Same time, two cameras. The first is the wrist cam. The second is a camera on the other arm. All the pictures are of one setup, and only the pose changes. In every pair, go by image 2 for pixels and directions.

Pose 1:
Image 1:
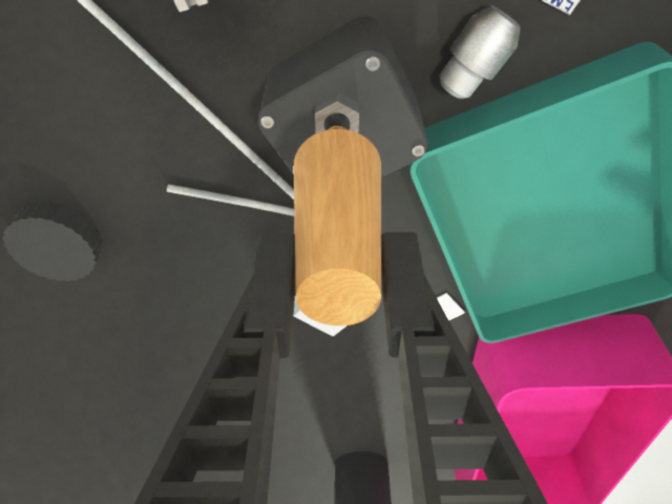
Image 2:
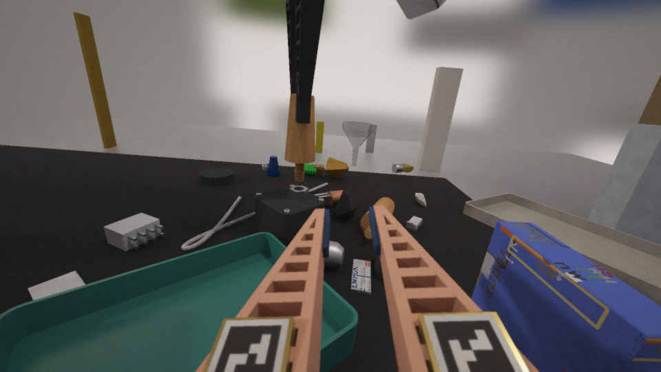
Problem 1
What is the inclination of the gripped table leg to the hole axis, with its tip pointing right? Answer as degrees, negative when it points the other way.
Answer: 0
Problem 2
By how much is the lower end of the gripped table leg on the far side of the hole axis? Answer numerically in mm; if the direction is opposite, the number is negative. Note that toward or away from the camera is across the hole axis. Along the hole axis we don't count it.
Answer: 0.0
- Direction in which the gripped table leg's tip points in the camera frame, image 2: [-0.08, 0.93, 0.35]
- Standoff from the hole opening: 9.5 mm

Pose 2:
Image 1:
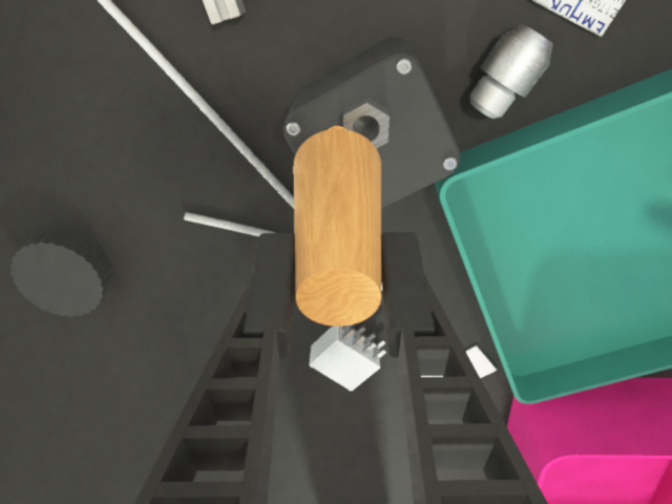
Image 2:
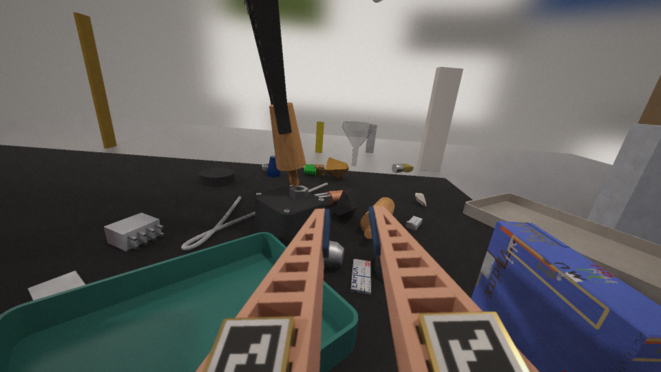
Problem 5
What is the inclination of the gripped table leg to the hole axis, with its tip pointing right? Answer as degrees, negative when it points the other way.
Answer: 10
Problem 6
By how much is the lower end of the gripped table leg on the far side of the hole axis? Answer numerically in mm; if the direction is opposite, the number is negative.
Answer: 10.1
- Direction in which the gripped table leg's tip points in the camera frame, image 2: [0.10, 0.90, 0.43]
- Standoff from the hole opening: 1.0 mm

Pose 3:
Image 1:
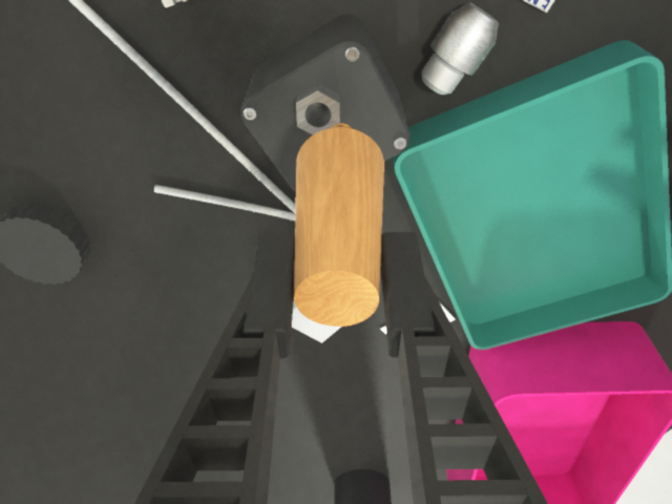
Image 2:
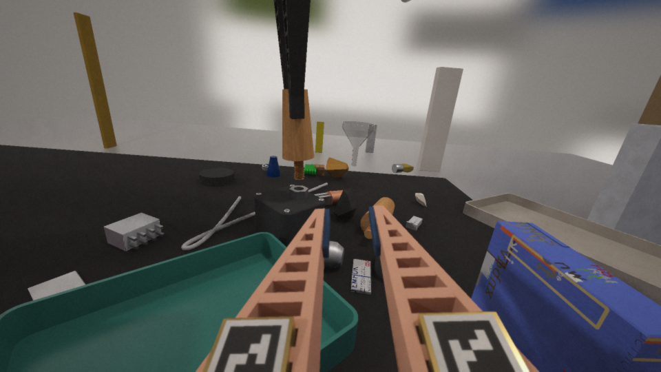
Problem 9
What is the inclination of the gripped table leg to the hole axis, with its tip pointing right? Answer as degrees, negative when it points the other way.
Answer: 5
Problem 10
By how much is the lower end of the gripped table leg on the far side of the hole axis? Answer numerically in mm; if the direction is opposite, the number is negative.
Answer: -9.1
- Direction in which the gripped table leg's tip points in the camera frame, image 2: [0.01, 0.94, 0.35]
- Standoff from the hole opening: 14.2 mm

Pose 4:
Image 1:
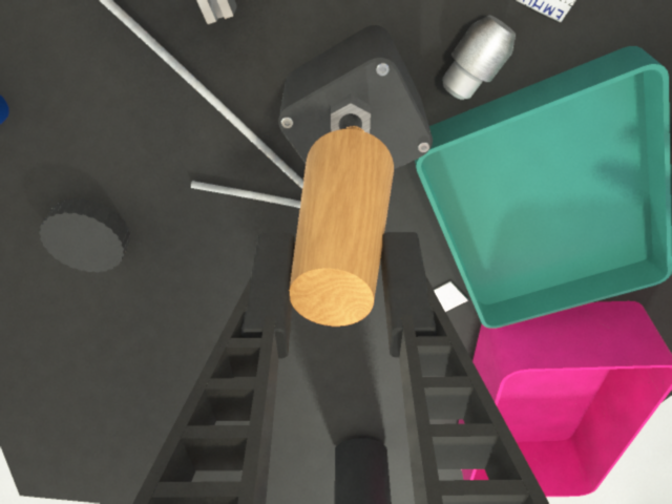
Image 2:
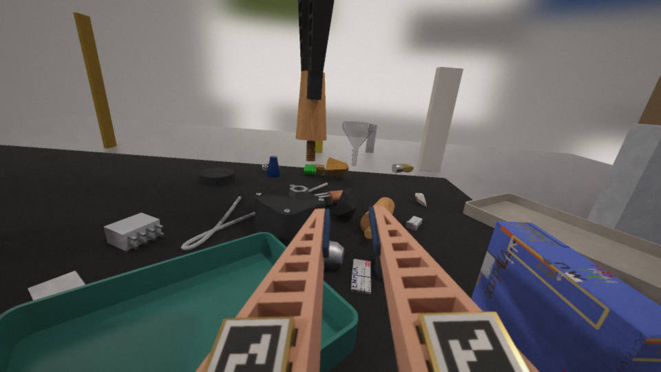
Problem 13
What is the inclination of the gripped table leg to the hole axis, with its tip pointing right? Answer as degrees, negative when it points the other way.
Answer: 1
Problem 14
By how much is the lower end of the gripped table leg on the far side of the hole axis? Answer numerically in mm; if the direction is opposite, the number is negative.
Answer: 1.5
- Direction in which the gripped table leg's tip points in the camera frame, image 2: [-0.05, 0.97, 0.26]
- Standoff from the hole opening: 29.6 mm
